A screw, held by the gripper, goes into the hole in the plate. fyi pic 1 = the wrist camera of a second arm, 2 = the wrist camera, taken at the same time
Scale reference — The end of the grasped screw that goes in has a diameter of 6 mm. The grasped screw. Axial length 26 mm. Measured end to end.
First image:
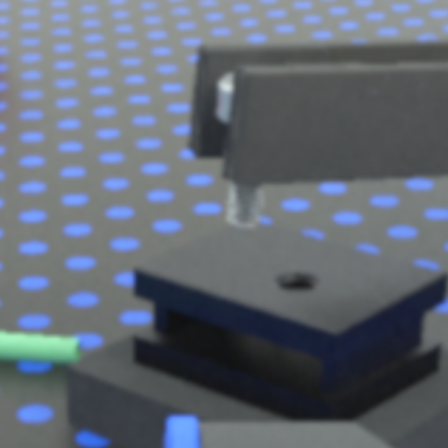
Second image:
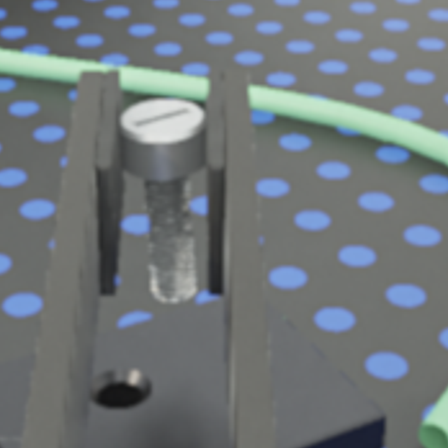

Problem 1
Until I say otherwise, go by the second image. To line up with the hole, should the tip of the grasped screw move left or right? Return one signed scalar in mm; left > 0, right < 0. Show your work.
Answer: Lower end at (174,290), hole at (119,389)
Gap along the axis ≈ 10.2 mm
Pushed straight in, it lands at (175,354)
Its miss has a component of 56.6 px right
Scale that way ≈ 7.46 px/mm
Offset = 56.6 / 7.46 = 7.6 mm
Final answer: 7.6
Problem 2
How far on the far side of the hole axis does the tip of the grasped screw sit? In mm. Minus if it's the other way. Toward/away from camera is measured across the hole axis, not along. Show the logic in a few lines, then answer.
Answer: The second image: lower end at (174,290), hole at (119,389)
The first image: lower end at (244,221), hole at (297,281)
Let g be the gap along the axis, d the offset away from the second image's camera, and s the offset to the right in the second image
s ≈ 7.6 mm
In the second image it looks 12.3 mm out along the axis: 0.8 g + 0.6 d - 0.02 s = 12.3
In the first image it looks -10.0 mm across the axis (right is positive): -0.88 d - 0.48 s = -10.0
Solving: g = 10.2 mm, d = 7.2 mm
Final answer: 7.2
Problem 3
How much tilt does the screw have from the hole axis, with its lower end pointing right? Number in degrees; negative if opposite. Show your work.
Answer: Lower end at (174,290)
20 mm back along its center line: (164,157)
If it were straight, that would be at (172,157)
The difference has a component of 7.7 px left
At about 7.8 px/mm, that's 7.7 / 7.8 = 1.0 mm
Its back end leans asin(1.0 / 20) = 3° that way, so its lower end points right
Final answer: 3
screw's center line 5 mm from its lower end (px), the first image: (245,194)
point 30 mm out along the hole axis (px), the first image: (306,117)
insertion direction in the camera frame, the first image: [0.06, 0.86, 0.51]
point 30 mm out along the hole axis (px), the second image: (112,187)
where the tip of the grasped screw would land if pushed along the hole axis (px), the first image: (242,274)
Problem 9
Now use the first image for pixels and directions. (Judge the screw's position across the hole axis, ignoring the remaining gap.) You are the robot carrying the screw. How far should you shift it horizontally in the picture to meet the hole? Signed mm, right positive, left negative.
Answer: +9.9 mm
